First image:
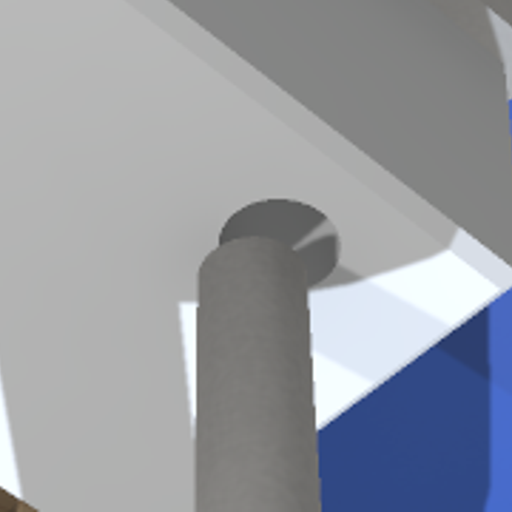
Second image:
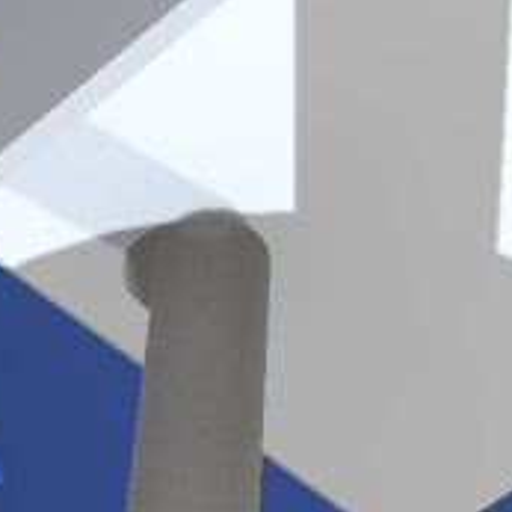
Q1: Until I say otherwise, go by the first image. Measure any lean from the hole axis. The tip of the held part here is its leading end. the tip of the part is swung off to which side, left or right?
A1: left

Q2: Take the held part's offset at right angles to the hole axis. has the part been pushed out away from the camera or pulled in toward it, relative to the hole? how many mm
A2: pushed out away from the camera, 2 mm

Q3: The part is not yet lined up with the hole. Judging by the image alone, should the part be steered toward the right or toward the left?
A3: Toward the right

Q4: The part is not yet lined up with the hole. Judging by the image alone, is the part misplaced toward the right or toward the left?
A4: Toward the left

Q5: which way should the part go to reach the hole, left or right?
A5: right
